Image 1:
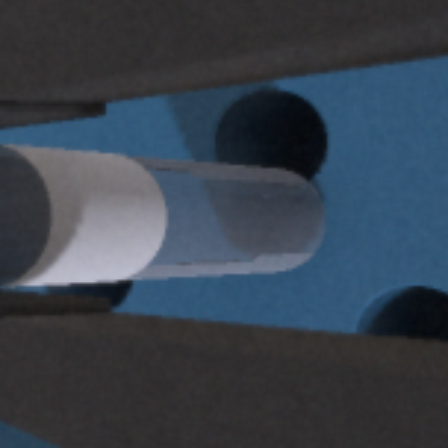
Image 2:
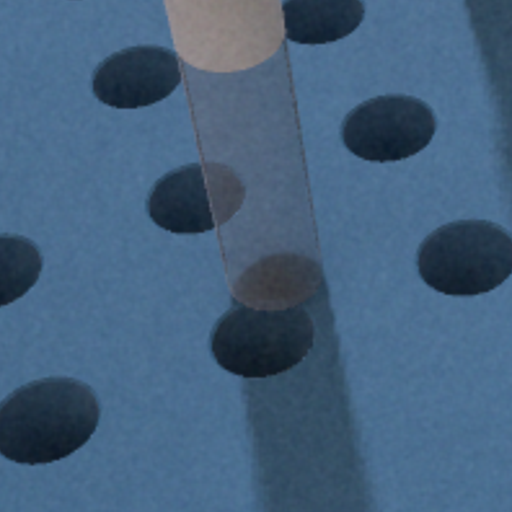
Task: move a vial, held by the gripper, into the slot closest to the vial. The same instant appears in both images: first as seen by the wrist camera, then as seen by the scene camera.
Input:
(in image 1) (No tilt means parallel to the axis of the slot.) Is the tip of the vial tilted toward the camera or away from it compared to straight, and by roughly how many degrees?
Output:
Toward the camera, 4°

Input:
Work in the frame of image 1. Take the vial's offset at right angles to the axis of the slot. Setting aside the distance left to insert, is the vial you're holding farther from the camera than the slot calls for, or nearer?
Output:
Nearer

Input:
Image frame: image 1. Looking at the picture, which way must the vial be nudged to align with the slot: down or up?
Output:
Up

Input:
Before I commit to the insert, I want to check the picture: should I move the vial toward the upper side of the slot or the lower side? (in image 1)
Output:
Move it toward the upper side in the picture.
